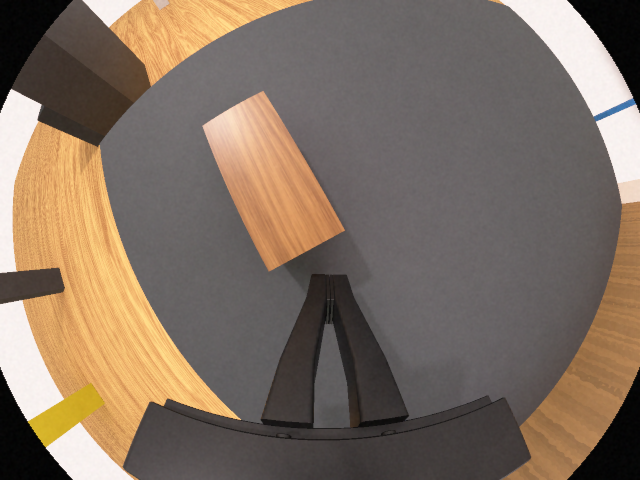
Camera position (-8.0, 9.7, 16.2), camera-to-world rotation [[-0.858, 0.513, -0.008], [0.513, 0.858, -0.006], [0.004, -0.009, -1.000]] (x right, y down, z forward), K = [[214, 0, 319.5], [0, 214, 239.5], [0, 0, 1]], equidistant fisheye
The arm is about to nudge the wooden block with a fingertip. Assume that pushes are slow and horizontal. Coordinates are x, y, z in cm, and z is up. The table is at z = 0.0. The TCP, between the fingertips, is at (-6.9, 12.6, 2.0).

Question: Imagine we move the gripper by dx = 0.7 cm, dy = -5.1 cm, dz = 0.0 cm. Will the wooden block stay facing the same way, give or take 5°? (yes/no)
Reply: no

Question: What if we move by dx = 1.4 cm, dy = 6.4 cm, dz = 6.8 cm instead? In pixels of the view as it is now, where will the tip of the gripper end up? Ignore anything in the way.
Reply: (374, 430)

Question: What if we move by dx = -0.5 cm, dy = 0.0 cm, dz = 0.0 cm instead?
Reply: (334, 283)

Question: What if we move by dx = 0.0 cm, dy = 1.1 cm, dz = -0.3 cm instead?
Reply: (336, 299)

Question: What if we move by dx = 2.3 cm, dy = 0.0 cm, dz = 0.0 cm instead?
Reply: (299, 303)

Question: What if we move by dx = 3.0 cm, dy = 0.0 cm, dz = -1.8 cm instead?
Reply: (294, 301)
